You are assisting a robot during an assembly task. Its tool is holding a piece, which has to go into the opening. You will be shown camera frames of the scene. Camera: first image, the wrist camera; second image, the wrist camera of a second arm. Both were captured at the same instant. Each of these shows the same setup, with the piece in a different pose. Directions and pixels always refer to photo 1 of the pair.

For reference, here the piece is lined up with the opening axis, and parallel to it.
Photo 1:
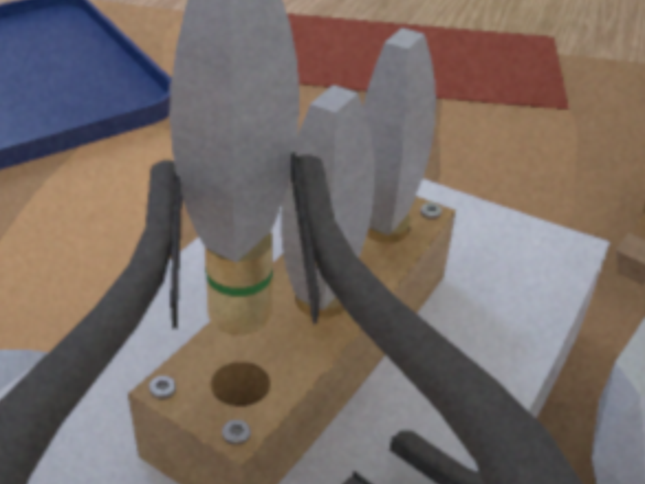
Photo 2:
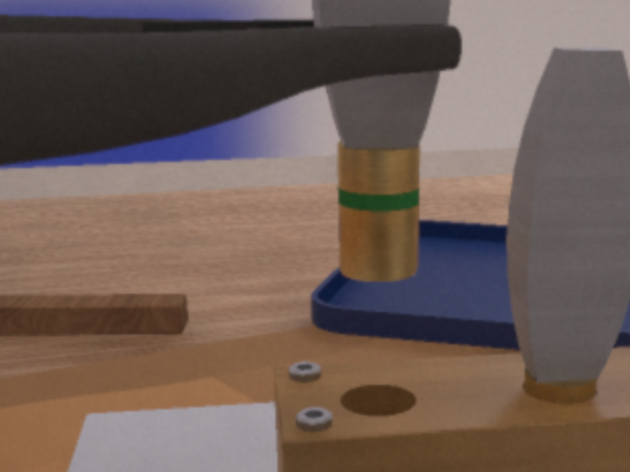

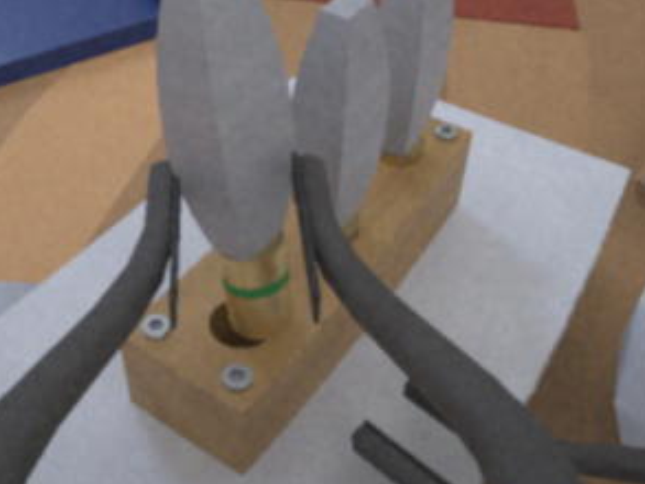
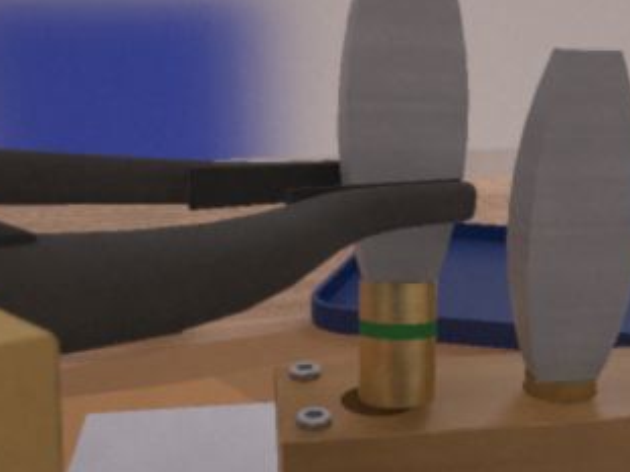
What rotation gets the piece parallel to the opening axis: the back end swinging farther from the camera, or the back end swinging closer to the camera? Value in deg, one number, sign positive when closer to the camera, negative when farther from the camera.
8
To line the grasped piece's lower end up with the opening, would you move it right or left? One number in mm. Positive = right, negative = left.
-4.2
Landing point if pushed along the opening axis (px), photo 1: [263, 322]

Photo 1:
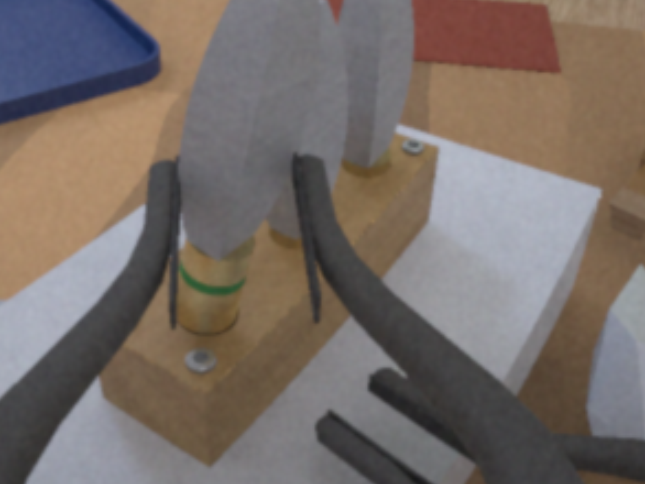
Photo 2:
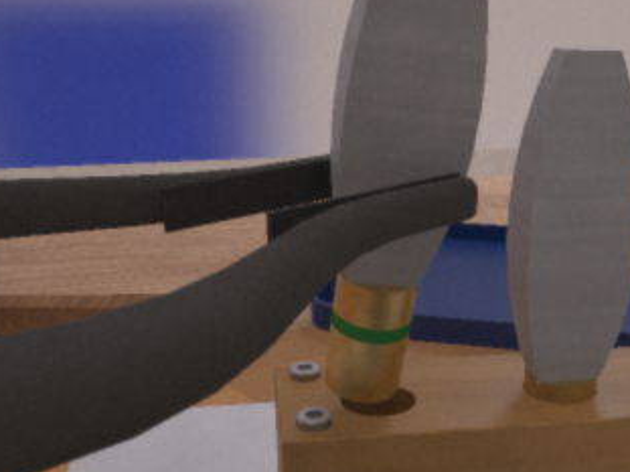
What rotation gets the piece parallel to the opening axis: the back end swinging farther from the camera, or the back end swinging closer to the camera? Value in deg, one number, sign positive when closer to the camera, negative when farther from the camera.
-1
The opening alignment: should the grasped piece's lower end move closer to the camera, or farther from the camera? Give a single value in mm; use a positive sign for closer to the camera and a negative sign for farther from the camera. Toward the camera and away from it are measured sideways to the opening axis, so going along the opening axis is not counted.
-3.4
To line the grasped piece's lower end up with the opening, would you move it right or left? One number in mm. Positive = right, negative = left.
0.9
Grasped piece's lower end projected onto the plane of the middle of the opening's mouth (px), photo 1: [203, 324]

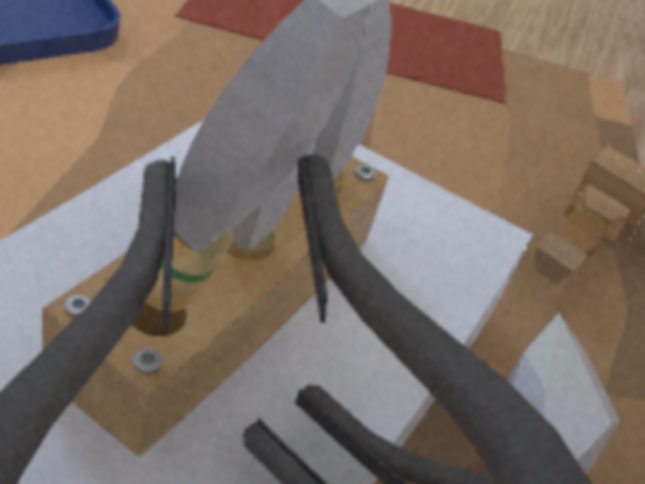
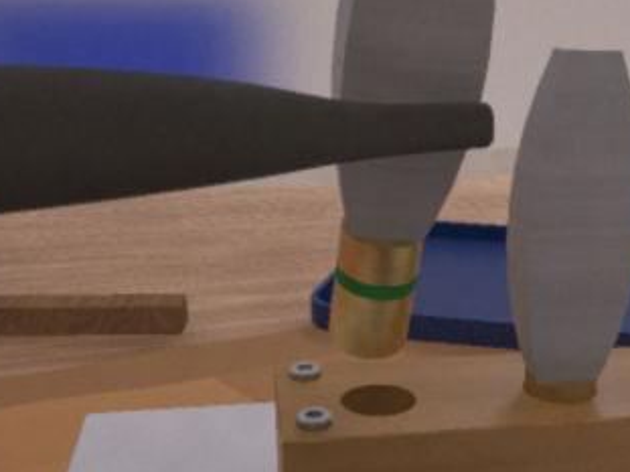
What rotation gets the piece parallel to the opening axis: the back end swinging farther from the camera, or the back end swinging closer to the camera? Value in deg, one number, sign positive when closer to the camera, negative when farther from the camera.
-4
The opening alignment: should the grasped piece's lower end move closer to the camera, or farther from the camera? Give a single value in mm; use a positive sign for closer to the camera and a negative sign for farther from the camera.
-3.0
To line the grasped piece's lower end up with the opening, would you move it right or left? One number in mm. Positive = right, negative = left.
-0.5
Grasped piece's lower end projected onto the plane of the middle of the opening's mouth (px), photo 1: [157, 324]

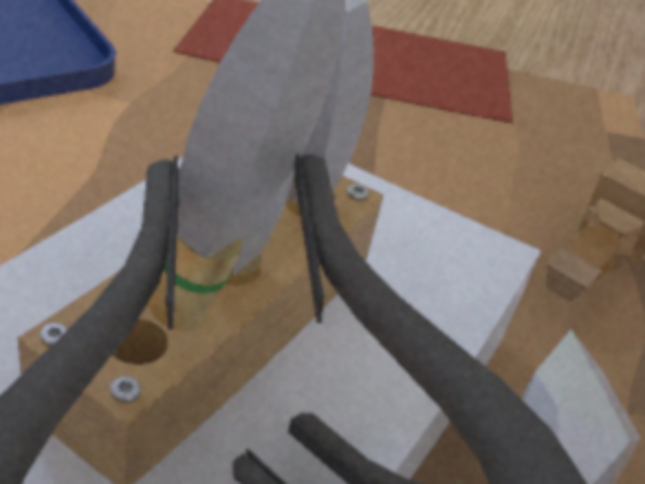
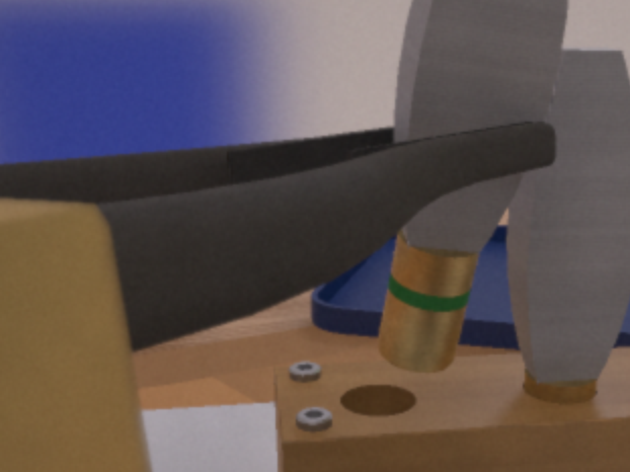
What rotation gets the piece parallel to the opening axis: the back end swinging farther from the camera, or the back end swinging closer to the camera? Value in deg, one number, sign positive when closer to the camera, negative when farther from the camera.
0
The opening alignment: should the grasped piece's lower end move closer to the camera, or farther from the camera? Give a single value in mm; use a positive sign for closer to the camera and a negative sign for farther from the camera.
0.6
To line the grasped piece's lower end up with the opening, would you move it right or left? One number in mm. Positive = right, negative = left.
-7.7
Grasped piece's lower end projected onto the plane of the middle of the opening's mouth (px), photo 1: [174, 342]

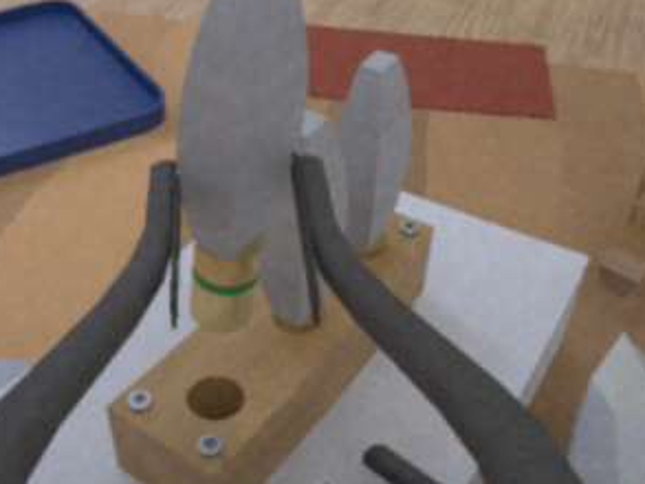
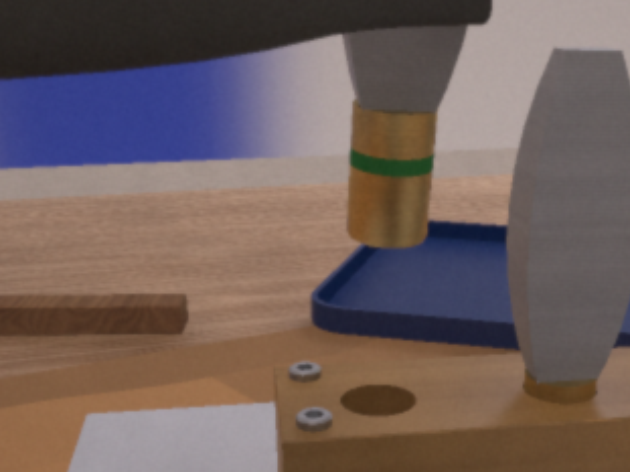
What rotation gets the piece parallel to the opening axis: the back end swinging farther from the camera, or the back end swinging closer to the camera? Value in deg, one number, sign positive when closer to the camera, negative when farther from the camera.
-1
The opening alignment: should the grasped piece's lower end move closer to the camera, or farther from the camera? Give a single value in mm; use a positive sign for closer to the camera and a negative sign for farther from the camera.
-0.1
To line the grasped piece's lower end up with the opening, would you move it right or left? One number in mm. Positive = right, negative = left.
-1.8
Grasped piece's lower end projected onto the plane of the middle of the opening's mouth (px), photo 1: [223, 398]
